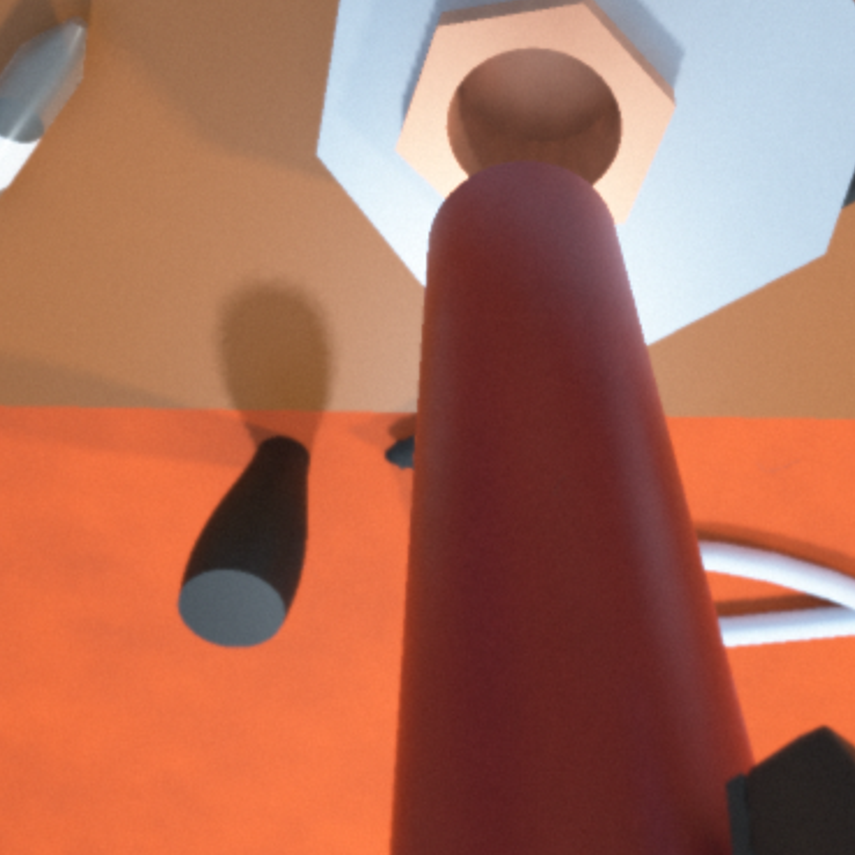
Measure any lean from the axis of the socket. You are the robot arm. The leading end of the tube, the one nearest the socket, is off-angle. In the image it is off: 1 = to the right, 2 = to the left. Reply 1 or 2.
2
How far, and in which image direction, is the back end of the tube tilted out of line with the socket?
5° to the right
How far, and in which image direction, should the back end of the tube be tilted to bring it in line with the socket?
5° to the left
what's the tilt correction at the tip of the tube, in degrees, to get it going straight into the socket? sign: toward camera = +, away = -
+5°
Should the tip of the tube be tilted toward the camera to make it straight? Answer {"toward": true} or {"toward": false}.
{"toward": true}
